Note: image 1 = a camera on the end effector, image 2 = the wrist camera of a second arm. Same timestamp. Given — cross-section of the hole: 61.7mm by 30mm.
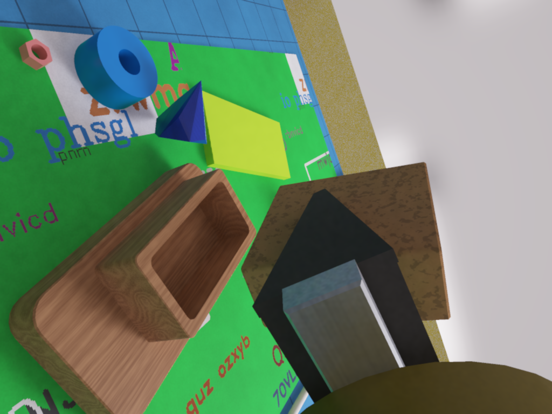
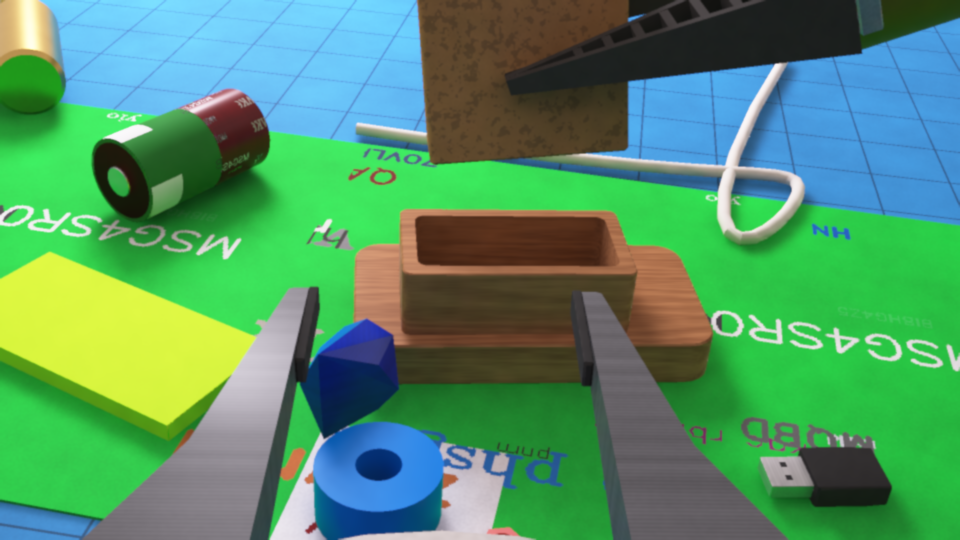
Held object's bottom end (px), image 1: (272, 248)
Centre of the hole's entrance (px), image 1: (208, 243)
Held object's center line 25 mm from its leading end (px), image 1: (335, 241)
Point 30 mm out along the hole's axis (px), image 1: (267, 228)
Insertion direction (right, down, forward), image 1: [-0.84, 0.23, 0.48]
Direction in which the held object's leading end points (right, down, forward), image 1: [-0.93, 0.14, 0.34]
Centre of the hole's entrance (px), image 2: (515, 240)
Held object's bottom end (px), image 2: (524, 145)
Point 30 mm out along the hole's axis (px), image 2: (522, 153)
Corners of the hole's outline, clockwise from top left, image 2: (414, 215), (603, 216), (621, 266), (417, 265)
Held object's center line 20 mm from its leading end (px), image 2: (522, 80)
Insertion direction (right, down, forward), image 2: [-0.06, 0.84, 0.54]
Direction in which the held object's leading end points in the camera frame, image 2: [0.05, 0.92, 0.39]
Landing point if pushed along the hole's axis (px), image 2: (517, 226)
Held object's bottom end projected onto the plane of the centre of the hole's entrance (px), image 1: (216, 261)

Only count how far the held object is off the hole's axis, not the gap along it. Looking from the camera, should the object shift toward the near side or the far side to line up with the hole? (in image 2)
Near side

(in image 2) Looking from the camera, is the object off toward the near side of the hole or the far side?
Far side

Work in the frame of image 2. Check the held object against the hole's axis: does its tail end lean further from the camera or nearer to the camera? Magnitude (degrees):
9° further

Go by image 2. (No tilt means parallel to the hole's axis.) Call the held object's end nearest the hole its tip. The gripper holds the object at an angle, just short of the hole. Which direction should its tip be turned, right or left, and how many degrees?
Left, 7 degrees

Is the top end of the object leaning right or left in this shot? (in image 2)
Left.
